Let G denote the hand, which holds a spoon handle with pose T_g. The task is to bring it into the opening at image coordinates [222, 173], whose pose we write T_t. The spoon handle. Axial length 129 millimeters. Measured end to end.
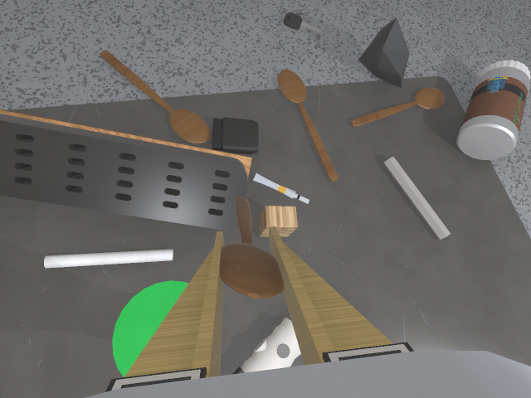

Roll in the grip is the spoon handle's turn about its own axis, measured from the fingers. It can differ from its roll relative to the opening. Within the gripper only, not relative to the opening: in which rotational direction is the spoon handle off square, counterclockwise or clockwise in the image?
Clockwise

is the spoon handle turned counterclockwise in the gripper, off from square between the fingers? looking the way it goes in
no

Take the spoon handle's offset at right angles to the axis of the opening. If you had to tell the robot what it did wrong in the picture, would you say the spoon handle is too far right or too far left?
I'd say it's too far right.

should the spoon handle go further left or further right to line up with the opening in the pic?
further left

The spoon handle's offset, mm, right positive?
13 mm

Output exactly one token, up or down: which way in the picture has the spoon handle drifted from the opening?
down
